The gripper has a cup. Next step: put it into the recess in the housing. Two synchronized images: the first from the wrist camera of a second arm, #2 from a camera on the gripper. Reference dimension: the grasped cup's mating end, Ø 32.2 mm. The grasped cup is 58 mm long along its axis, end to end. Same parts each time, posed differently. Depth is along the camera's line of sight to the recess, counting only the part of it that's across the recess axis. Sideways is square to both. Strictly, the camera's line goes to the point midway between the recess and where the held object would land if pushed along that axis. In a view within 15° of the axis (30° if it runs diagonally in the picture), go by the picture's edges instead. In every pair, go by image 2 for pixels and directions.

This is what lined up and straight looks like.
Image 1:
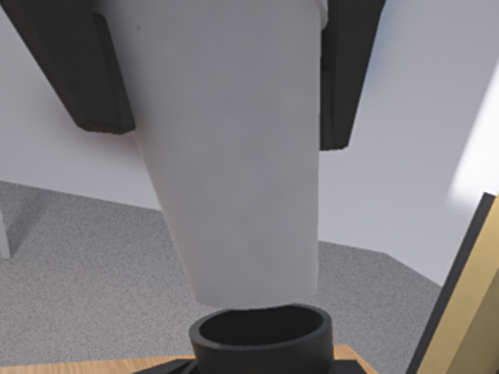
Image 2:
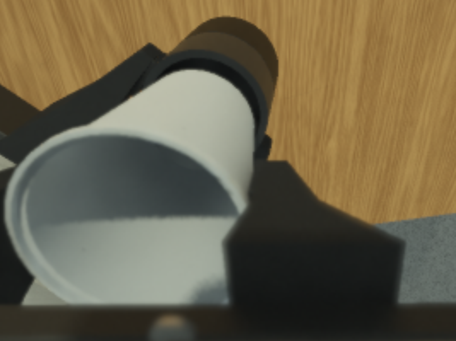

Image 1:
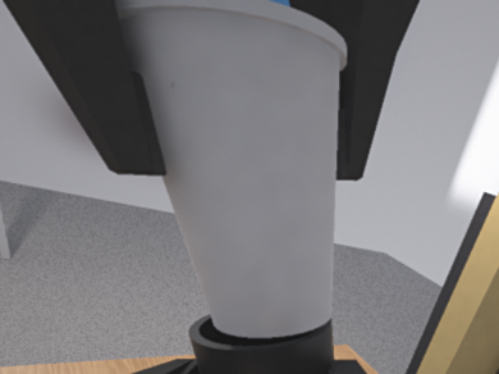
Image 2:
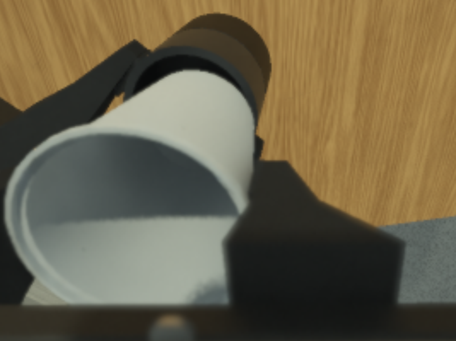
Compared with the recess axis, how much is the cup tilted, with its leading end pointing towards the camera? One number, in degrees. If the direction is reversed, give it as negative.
0.0
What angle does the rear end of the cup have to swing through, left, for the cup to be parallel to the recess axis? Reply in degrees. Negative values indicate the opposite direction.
0.0
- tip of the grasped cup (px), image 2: (199, 124)

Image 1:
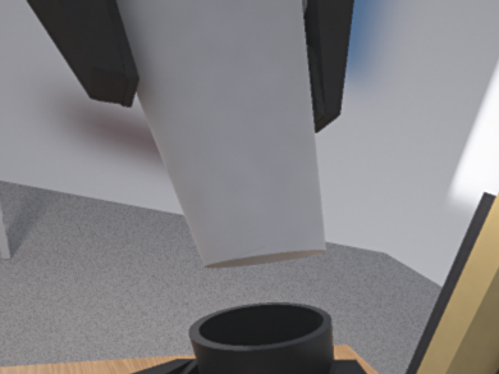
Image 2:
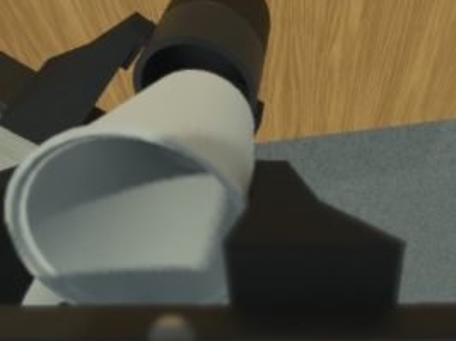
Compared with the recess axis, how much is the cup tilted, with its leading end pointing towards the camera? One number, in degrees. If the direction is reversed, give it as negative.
-14.1
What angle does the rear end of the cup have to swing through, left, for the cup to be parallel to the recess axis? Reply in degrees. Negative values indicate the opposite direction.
-5.0
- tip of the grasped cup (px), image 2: (199, 124)

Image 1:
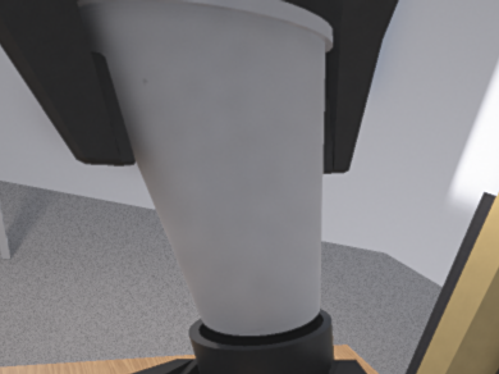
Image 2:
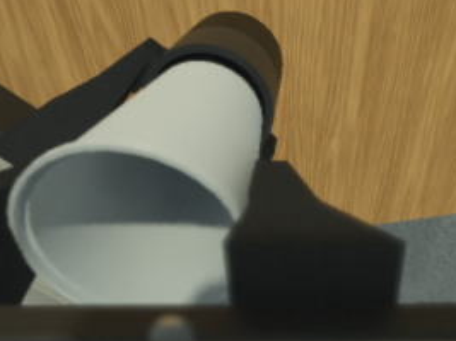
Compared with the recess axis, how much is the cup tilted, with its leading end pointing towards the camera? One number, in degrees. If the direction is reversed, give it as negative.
5.8
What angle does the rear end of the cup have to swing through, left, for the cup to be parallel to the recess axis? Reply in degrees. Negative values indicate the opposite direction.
0.0
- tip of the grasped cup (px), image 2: (207, 115)

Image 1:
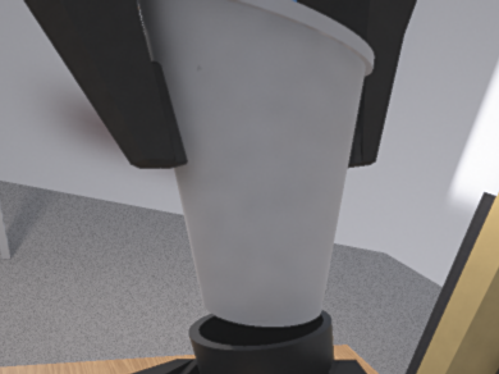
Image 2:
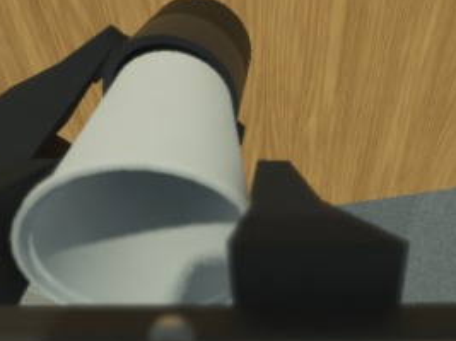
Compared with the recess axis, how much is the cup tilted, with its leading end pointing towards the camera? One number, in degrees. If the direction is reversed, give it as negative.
3.5
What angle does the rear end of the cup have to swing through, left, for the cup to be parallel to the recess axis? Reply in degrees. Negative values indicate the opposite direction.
8.5
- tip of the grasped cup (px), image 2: (174, 104)

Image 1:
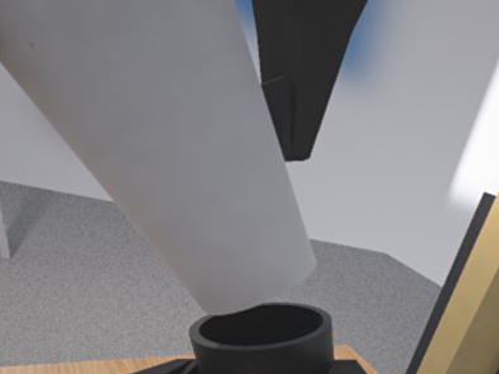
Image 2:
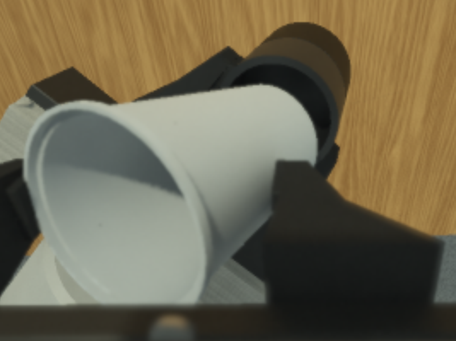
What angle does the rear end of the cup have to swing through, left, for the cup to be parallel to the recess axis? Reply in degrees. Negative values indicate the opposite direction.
-18.6
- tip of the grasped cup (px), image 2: (268, 140)
